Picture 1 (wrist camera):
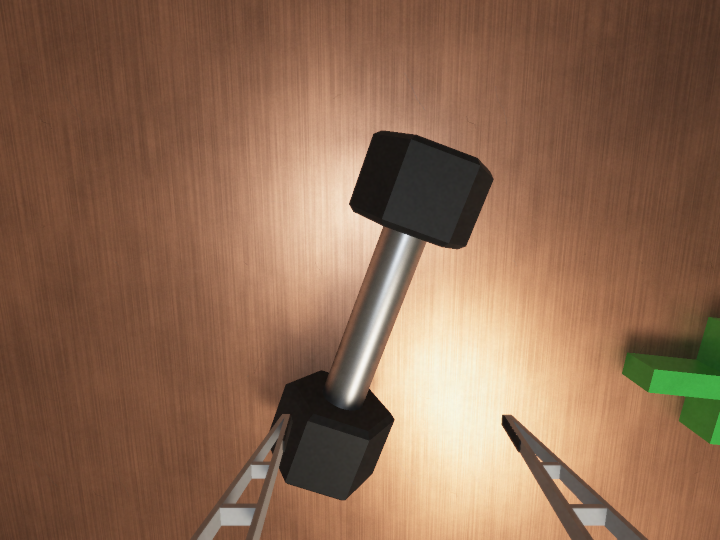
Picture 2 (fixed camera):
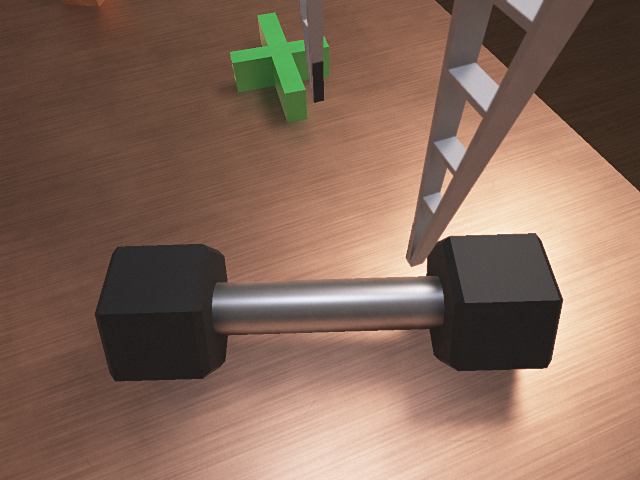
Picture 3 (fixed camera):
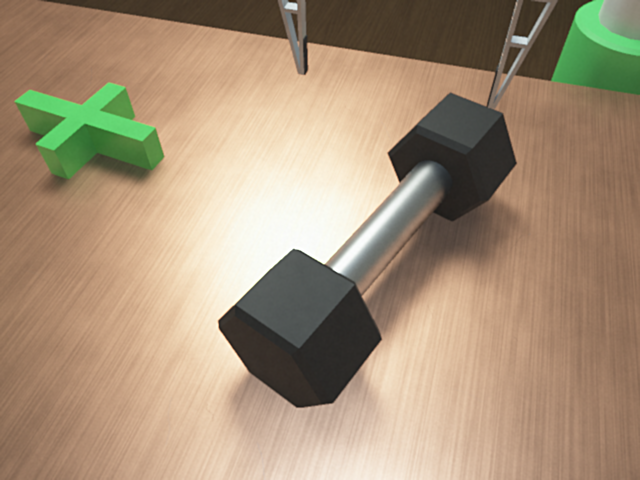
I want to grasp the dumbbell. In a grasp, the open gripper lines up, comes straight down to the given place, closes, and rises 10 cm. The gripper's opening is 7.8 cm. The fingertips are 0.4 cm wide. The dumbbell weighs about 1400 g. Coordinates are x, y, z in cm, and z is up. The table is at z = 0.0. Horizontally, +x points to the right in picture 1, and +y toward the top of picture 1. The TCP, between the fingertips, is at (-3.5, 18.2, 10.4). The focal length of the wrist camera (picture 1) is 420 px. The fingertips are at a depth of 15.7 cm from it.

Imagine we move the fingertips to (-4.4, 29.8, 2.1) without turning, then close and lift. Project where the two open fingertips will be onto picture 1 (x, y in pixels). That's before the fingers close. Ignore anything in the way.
(291, 123) and (444, 124)

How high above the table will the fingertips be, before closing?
2.1 cm

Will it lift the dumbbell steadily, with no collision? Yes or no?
No

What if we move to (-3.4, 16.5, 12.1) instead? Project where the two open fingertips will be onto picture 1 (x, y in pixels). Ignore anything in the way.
(288, 491) and (516, 491)

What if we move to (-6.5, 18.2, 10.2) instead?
(212, 415) and (419, 416)

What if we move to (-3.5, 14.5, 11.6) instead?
(290, 530) and (505, 530)

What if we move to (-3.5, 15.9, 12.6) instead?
(284, 518) and (519, 519)
